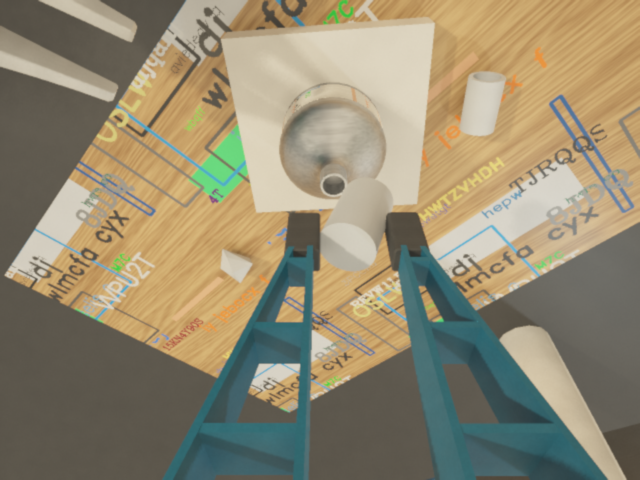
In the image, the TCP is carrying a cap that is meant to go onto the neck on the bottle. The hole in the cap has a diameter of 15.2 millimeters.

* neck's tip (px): x=333, y=185
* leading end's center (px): x=367, y=200
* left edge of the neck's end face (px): x=320, y=187
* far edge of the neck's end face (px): x=335, y=197
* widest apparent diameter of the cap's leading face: 51 px
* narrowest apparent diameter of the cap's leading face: 43 px
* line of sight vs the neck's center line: 31°
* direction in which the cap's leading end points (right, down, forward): [0.32, -0.58, 0.75]
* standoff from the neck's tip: 36.4 mm
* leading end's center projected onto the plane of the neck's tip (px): x=361, y=156

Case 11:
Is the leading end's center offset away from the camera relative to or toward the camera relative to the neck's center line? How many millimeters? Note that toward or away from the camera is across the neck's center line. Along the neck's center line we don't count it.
toward, 13.9 mm

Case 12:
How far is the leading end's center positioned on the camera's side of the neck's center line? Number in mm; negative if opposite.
13.9

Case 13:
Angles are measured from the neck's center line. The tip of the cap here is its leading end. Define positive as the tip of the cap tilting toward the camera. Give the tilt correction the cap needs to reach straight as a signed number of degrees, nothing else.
3

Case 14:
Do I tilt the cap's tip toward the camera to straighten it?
Yes.
